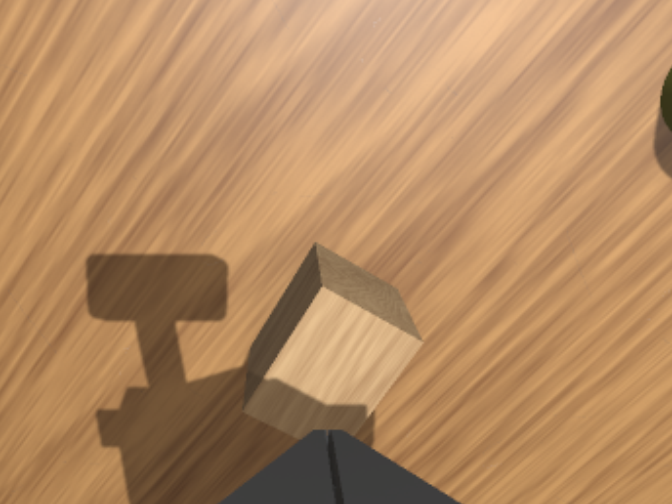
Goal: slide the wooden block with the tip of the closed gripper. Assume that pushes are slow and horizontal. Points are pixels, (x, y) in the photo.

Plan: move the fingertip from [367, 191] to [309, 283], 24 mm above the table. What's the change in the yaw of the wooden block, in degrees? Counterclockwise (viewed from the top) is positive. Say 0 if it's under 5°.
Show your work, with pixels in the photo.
In the photo, it goes mostly down.
The center of mass is at [325, 345]. Projected to the push's height, it's at [324, 338].
The push's line passes left of the center of mass.
Pushing down, left of the center of mass, turns it counterclockwise.
Answer: 30
